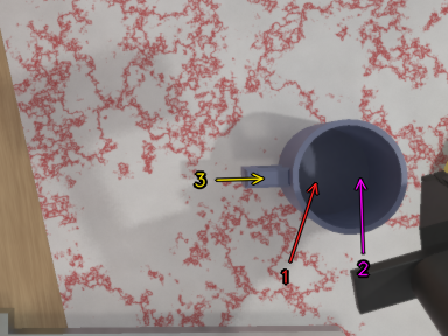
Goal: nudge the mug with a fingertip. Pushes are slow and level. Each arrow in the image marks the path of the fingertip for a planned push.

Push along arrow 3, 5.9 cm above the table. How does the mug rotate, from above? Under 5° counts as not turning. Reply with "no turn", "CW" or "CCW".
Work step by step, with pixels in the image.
The push goes from (216, 179) to (262, 178).
In the image, it goes mostly right.
The center of mass is at (325, 173). Projected to the push's height, it's at (333, 175).
The push's line passes through the center of mass.
Pushing right, through the center of mass, slides it with almost no turn.
Answer: no turn
